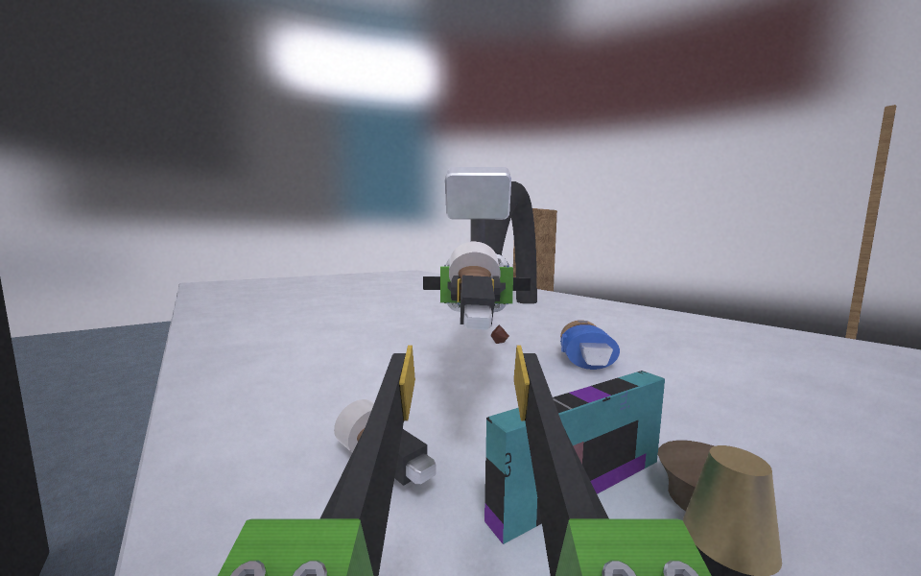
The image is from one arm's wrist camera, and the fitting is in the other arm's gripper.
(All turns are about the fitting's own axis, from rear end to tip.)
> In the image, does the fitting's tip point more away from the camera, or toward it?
Toward

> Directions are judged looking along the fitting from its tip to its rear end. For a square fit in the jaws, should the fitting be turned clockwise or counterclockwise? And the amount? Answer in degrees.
Counterclockwise, 4.6 deg

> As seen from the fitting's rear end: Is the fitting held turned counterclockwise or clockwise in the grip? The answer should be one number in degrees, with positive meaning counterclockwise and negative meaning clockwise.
4.6
